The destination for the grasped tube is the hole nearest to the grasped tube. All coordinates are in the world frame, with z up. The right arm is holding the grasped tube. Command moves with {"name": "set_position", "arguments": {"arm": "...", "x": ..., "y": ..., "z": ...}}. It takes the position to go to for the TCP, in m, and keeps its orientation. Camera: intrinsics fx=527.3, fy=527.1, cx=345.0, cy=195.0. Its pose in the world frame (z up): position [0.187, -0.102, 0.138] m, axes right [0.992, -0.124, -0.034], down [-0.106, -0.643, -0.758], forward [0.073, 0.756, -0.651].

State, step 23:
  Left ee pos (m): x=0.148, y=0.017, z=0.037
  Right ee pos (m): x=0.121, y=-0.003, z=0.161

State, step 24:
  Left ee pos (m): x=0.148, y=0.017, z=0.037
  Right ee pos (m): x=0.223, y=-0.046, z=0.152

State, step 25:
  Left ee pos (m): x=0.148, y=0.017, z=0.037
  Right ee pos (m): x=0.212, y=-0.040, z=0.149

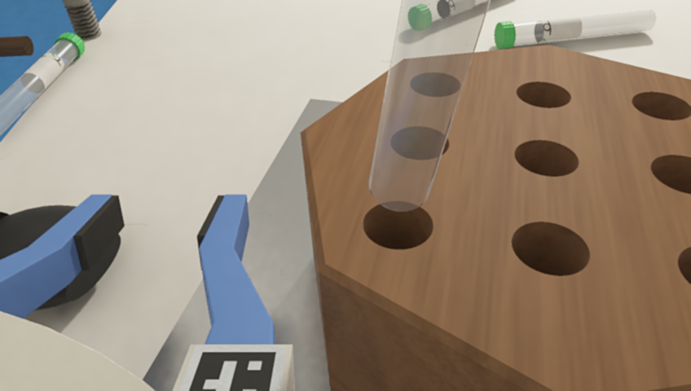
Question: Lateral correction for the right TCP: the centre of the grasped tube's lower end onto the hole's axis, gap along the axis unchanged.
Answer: {"name": "set_position", "arguments": {"arm": "right", "x": 0.213, "y": -0.037, "z": 0.149}}
